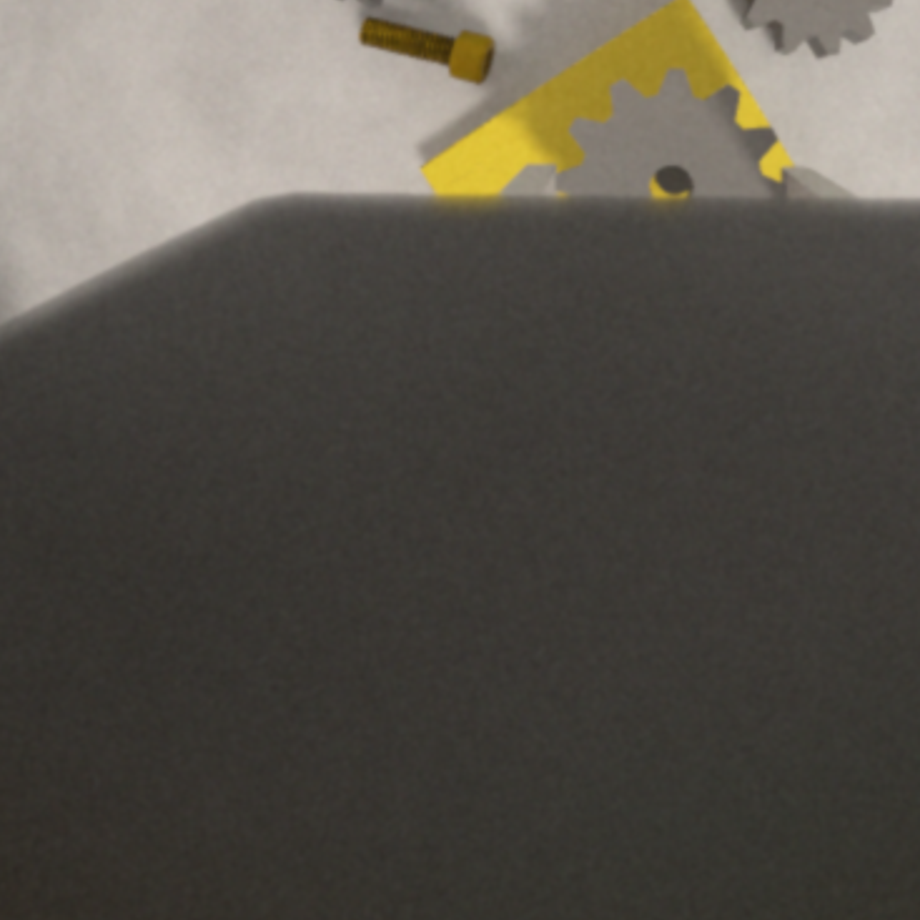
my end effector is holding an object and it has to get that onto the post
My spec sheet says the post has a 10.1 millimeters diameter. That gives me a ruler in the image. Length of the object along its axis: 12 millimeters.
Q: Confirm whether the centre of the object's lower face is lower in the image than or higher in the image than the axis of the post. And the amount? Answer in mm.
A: 1.4 mm lower

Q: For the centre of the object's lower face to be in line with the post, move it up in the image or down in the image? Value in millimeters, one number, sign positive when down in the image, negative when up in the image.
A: -1.4

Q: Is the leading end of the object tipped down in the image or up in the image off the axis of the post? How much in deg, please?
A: 0 degrees

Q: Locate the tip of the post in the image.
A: (675, 176)

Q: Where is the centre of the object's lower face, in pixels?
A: (669, 183)

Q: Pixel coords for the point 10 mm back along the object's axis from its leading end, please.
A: (671, 186)

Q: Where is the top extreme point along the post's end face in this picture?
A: (675, 156)

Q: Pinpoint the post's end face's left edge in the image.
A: (655, 176)

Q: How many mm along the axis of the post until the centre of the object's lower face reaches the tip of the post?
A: Can't tell exactly when looking along the axis: probably 0 to 17 mm. A look from the side would settle it.

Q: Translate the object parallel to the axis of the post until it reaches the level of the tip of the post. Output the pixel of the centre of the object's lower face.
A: (668, 181)

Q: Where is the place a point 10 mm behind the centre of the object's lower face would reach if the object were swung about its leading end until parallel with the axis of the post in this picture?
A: (673, 186)
